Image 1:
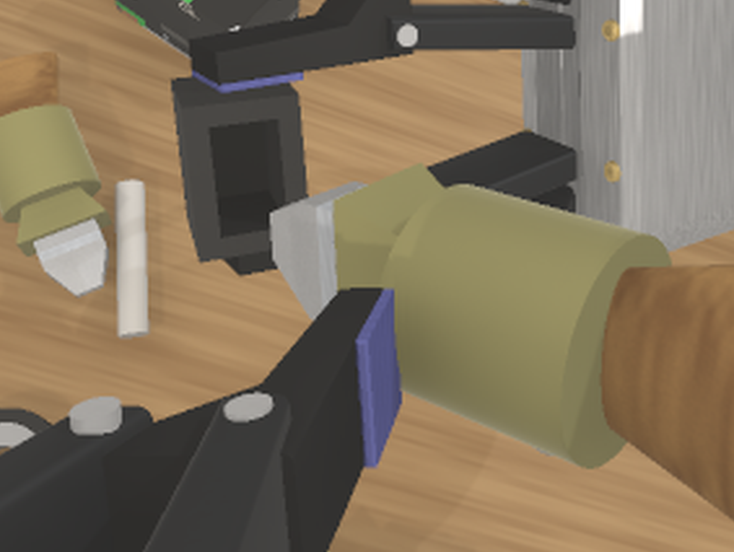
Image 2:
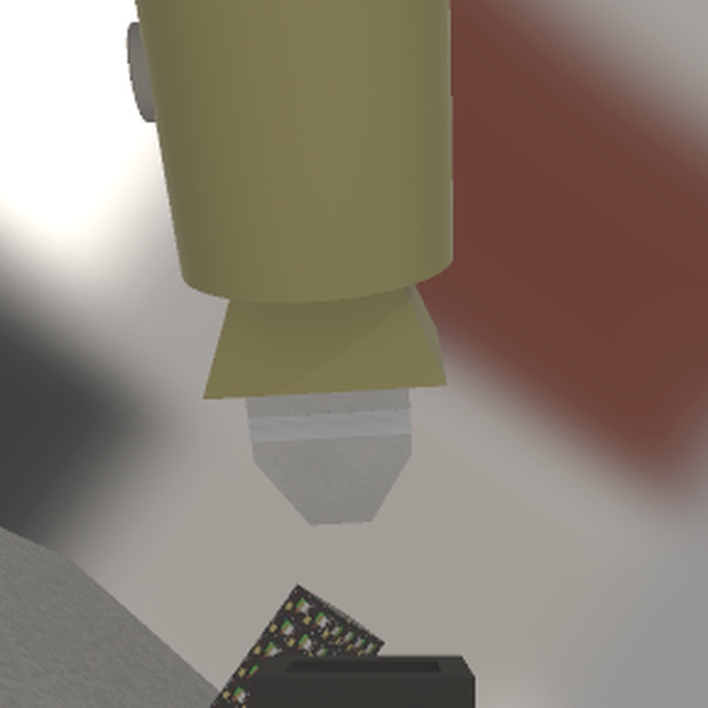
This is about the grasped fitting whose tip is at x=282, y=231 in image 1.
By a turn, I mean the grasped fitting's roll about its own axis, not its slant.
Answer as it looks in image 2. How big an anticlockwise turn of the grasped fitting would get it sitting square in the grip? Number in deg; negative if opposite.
5.4

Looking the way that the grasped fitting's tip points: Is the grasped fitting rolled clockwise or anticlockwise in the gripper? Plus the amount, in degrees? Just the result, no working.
5.4° clockwise

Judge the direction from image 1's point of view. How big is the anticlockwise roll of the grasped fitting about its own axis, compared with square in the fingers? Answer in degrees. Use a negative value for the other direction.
-5.4

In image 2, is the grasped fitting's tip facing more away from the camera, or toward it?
Away

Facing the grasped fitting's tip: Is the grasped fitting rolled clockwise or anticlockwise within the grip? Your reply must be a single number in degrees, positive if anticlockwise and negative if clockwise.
5.4
